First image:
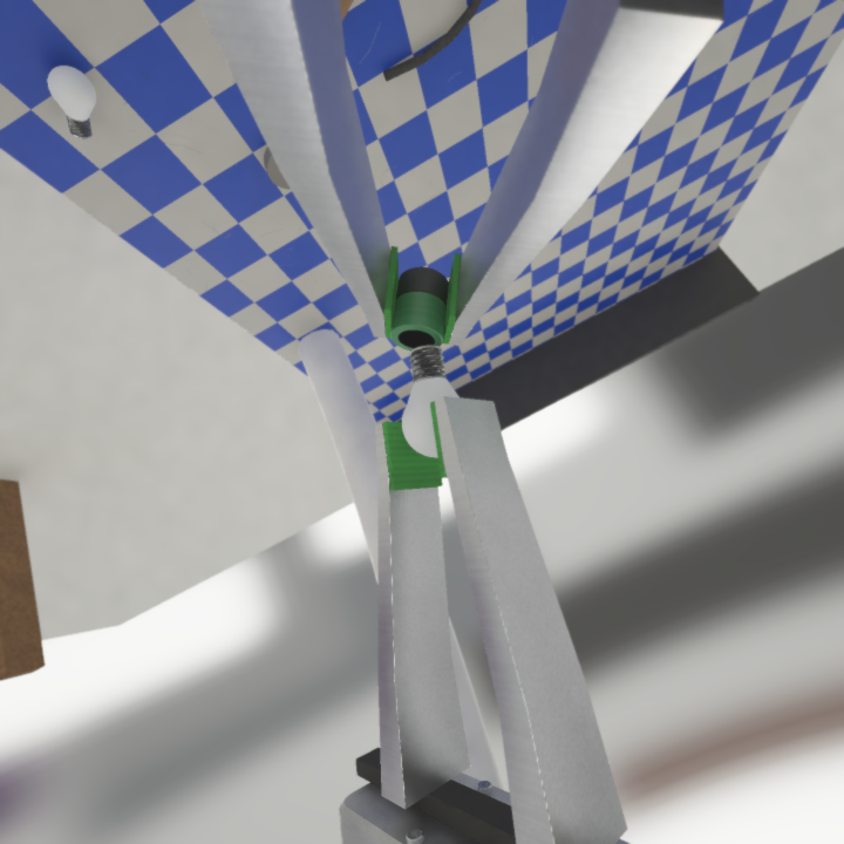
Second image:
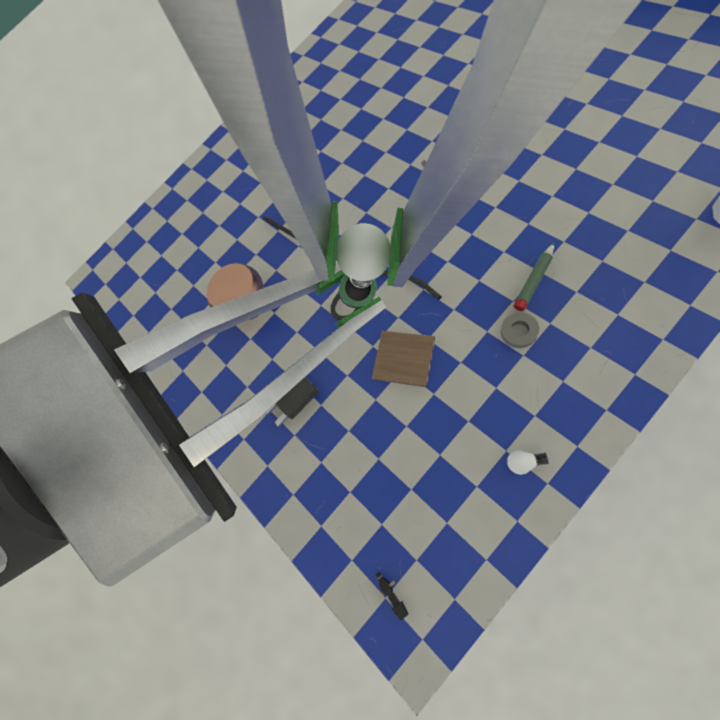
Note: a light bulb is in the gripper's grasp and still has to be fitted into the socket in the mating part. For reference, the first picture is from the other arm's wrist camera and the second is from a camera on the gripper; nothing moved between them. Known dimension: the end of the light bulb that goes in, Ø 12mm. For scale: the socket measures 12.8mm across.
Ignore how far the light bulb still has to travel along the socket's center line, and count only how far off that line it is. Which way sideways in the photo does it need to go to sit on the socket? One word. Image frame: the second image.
left

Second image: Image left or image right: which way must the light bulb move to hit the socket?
Image left

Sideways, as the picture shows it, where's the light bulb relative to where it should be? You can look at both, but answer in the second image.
Too far right

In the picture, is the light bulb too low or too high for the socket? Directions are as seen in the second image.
It's too high in the picture.

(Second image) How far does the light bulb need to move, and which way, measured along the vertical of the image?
5.1 mm toward the bottom

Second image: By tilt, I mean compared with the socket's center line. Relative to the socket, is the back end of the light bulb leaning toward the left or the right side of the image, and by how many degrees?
Toward the left side, 2 degrees

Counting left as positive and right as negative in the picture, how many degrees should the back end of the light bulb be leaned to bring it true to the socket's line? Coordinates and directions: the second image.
-2°

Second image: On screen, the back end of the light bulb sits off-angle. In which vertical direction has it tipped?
Up
